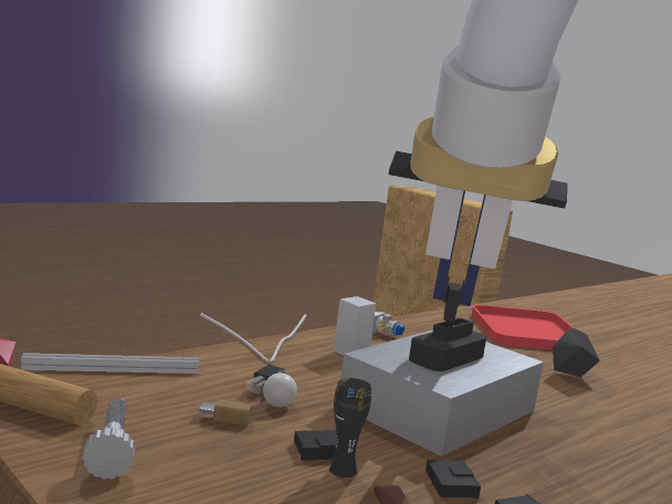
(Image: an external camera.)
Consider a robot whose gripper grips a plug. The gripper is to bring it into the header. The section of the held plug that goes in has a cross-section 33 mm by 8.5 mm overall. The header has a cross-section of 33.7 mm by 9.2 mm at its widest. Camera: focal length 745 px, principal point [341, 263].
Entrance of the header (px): [454, 323]
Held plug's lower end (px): [448, 317]
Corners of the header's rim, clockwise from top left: [437, 324], [460, 318], [470, 321], [447, 327]
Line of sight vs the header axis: 74.1 degrees
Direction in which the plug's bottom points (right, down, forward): [-0.18, 0.97, 0.16]
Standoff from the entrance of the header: 3.2 mm
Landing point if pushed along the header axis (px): [448, 321]

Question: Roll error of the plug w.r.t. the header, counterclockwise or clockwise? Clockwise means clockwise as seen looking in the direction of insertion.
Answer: Counterclockwise

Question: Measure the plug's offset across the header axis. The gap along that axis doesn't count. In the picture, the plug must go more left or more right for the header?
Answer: More right

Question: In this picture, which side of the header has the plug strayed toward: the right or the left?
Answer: It has strayed toward the left.

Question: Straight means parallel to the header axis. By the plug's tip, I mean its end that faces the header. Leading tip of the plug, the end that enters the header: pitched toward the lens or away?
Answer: Toward the lens

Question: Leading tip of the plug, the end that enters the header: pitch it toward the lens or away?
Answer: Away

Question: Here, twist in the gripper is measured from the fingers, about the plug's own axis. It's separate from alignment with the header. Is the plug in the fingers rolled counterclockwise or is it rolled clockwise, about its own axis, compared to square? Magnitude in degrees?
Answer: Counterclockwise, 2.3 degrees

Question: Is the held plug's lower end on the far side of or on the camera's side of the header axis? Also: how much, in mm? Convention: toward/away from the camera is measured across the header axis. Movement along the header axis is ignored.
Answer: Hard to tell from this view: probably between 7.0 mm to the camera's side and 7.0 mm to the far side. I'd look again from closer, or from another side.

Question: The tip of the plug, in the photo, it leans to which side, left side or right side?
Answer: left

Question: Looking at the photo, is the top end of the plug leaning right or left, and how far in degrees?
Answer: Right, 2.9°
